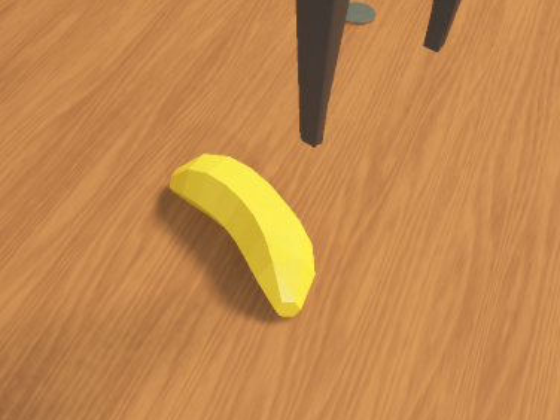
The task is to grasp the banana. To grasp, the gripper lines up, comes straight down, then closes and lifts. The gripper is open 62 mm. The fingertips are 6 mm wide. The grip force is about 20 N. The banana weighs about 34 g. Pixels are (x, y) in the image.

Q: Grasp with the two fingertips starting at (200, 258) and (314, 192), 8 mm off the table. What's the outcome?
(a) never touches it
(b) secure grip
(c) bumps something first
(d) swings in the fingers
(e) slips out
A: b
